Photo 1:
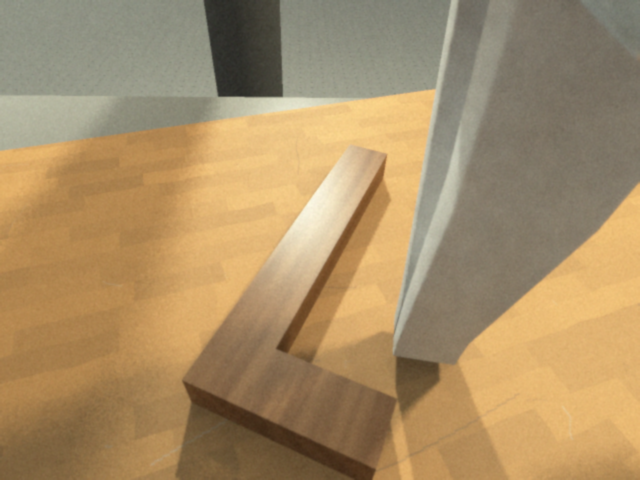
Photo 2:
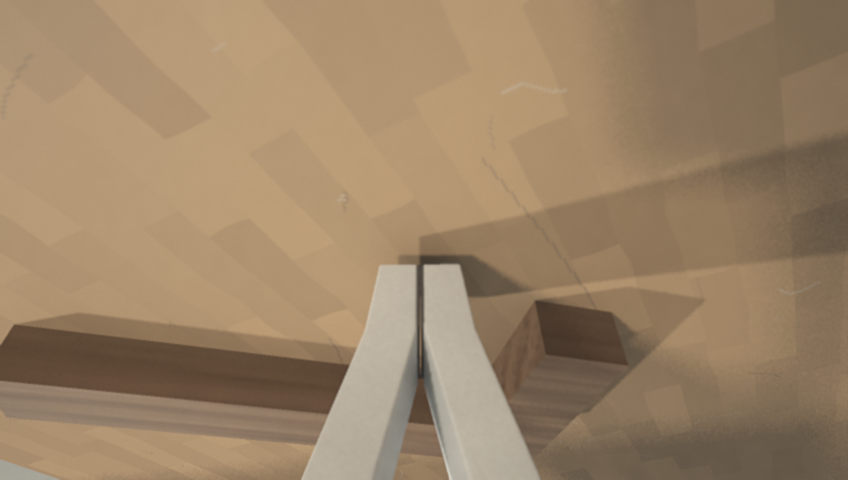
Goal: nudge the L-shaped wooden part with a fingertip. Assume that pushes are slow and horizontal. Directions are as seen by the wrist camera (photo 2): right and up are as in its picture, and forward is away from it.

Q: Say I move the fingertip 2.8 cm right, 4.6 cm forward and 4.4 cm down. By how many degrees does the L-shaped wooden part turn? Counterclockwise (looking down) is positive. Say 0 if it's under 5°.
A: -23

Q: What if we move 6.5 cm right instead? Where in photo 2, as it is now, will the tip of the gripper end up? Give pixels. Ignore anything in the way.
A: (714, 296)

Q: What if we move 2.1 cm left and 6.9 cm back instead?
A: (175, 379)

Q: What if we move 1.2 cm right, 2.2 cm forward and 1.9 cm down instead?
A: (465, 359)
